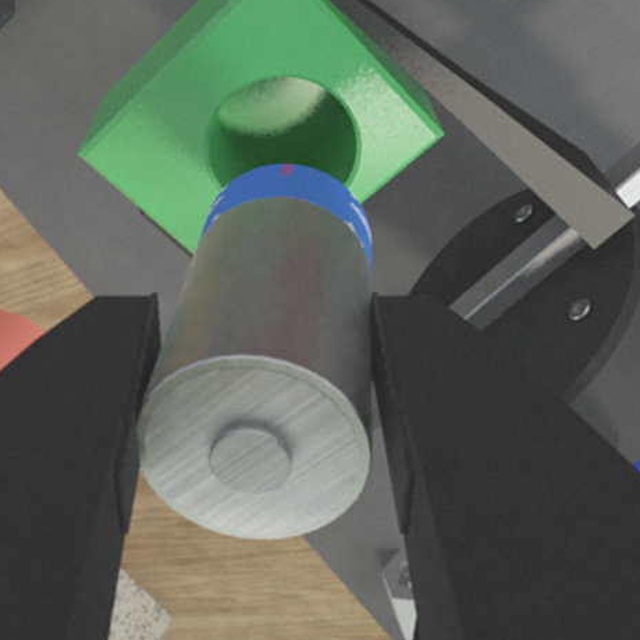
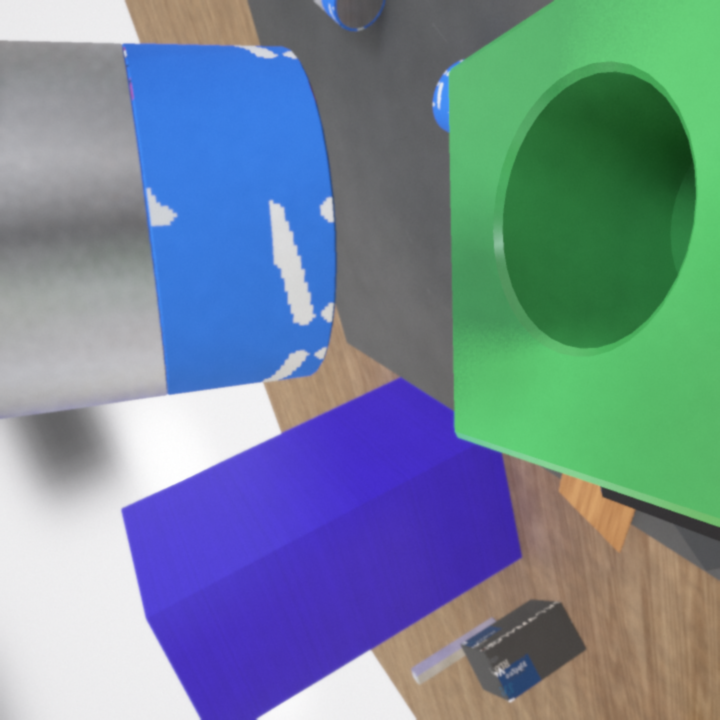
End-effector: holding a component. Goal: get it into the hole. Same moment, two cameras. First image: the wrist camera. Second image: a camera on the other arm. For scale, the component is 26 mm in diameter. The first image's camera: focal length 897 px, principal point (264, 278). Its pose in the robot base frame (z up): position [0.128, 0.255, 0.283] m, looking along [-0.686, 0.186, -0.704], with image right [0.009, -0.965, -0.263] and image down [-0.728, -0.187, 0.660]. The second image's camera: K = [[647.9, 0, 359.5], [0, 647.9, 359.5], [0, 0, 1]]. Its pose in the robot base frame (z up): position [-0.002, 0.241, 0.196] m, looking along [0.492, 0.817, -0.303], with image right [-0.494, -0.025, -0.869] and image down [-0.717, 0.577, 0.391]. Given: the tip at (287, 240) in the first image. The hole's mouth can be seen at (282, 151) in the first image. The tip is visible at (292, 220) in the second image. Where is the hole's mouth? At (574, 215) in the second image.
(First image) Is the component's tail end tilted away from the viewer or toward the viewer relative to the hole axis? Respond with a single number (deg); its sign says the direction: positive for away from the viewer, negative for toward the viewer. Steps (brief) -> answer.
Tip at (287, 240)
50 mm back along its center line: (251, 455)
If it were straight, that would be at (297, 458)
The difference has a component of 3.3 px toward the viewer
At about 7.01 px/mm, that's 3.3 / 7.01 = 0.5 mm
Its tail end leans asin(0.5 / 50) = 1° that way, so its tip points away from the viewer
Final answer: -1
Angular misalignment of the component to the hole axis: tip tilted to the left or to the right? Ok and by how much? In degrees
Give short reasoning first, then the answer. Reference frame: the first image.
Tip at (287, 240)
50 mm back along its center line: (251, 455)
If it were straight, that would be at (297, 458)
The difference has a component of 46.0 px to the left
At about 9.23 px/mm, that's 46.0 / 9.23 = 5.0 mm
Its tail end leans asin(5.0 / 50) = 6° that way, so its tip points to the right
Final answer: right, 6 deg
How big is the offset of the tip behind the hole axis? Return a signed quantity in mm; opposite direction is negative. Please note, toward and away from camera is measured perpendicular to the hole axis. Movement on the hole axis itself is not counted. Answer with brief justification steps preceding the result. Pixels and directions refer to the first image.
The first image: tip at (287, 240), hole at (282, 151)
The second image: tip at (292, 220), hole at (574, 215)
Let g be the gap along the axis, d the offset away from the first image's camera, and s the offset to the right in the first image
s ≈ 0.1 mm
In the first image it looks 13.8 mm out along the axis: 0.38 g + 0.92 d = 13.8
In the second image it looks 22.3 mm out along the axis: 0.76 g - 0.55 d - 0.35 s = 22.3
Solving: g = 31.0 mm, d = 2.2 mm
Final answer: 2.2
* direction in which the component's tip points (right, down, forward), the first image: [0.10, -0.50, 0.86]
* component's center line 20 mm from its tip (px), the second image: (27, 236)
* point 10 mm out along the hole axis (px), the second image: (493, 213)
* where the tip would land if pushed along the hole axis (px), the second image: (585, 226)
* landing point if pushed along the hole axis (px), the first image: (283, 161)
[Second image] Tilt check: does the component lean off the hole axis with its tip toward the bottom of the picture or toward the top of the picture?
up
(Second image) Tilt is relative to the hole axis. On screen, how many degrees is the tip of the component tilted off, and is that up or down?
4°, up
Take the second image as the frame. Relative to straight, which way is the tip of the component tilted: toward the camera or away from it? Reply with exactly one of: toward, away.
toward
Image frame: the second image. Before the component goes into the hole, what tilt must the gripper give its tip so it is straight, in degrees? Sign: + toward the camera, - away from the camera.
-4°
